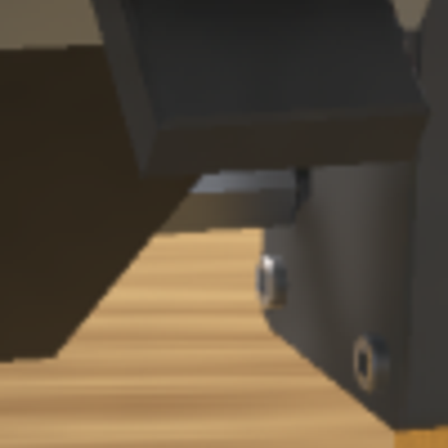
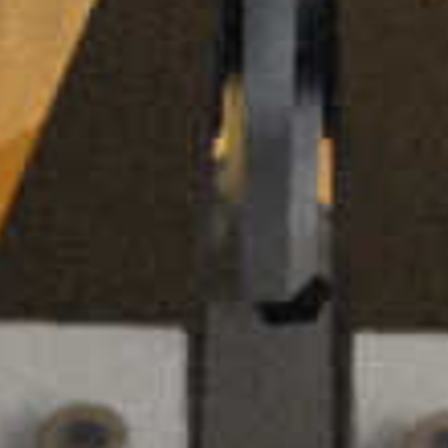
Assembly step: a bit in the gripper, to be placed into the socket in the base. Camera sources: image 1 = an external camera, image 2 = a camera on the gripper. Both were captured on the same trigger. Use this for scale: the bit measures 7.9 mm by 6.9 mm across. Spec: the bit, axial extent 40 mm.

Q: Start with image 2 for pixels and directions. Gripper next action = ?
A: Roll the bit 16° counterclockwise, as seen from its rear end. Move the bit 2 mm right and 1 mm toward the camera. Then guide it straight in.
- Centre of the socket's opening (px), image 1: (297, 164)
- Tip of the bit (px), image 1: (287, 186)
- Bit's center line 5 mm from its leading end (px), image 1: (233, 190)
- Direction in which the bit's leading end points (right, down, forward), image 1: [0.94, -0.09, 0.32]
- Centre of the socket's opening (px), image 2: (287, 292)
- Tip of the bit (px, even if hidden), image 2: (270, 273)
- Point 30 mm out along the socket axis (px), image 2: (294, 39)
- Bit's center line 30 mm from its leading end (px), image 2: (274, 18)
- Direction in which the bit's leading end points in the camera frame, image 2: [0.00, 0.80, 0.61]
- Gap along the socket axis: 1 mm
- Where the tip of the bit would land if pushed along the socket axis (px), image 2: (269, 281)
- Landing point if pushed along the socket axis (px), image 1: (299, 186)
